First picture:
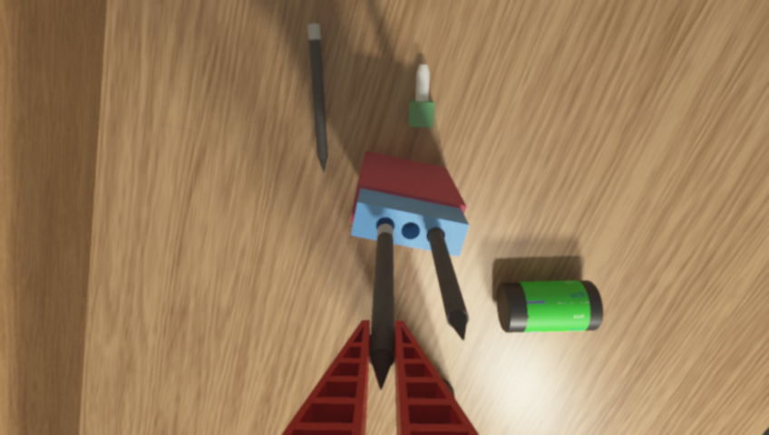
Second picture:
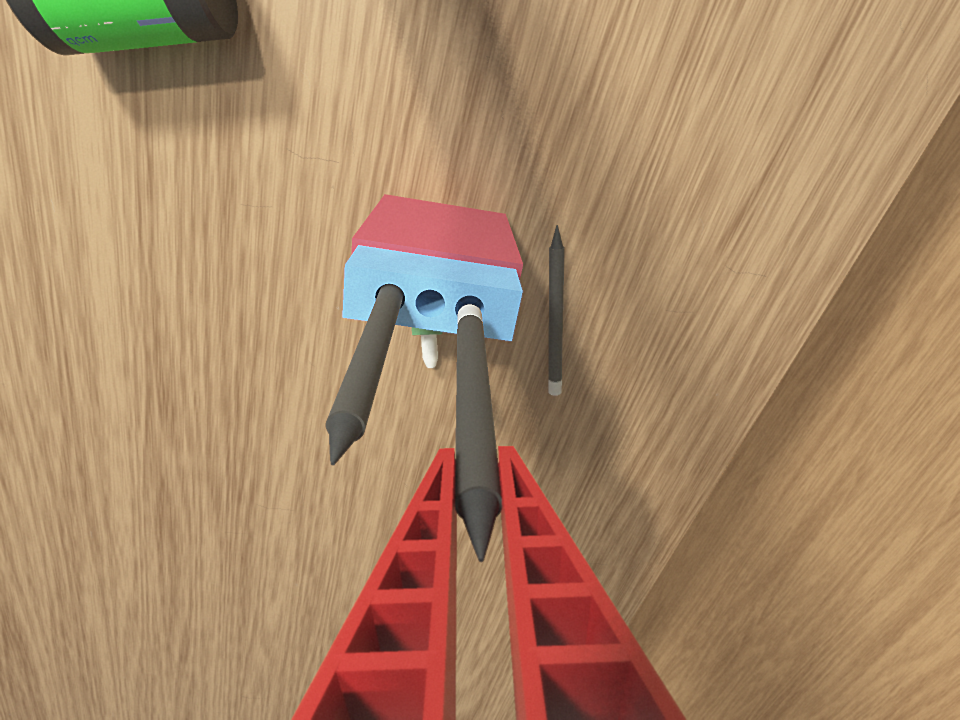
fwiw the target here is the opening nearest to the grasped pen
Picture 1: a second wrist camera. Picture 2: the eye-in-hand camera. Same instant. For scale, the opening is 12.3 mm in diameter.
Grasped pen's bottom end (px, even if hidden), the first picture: (385, 230)
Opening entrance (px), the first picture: (385, 225)
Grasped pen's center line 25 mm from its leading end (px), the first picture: (384, 249)
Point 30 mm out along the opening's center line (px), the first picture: (385, 245)
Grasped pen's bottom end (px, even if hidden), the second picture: (469, 315)
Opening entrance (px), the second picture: (469, 309)
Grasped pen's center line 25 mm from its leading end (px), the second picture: (470, 339)
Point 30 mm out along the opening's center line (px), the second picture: (470, 340)
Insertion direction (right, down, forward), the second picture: [-0.02, -0.47, 0.88]
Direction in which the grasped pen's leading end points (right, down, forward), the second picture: [-0.02, -0.43, 0.90]
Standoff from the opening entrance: 7.1 mm
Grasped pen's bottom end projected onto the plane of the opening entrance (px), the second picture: (469, 308)
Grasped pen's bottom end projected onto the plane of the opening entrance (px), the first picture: (385, 226)
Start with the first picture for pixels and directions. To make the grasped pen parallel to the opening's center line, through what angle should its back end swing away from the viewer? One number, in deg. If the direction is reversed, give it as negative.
-3
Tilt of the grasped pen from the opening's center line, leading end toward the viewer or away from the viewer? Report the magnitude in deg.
Toward, 3°
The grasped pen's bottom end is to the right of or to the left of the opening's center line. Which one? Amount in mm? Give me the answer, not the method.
Right, 0.1 mm
